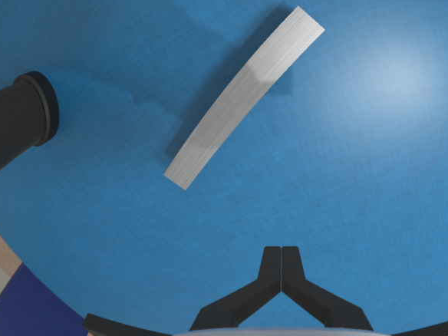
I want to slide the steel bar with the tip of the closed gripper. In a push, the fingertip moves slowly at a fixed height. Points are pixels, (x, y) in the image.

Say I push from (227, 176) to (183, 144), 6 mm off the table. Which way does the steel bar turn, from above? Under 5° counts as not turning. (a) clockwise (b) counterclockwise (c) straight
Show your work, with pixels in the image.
In the image, it goes mostly left.
The center of mass is at (234, 103).
The push's line passes below the center of mass.
Pushing left, below the center of mass, turns it clockwise.
Answer: a
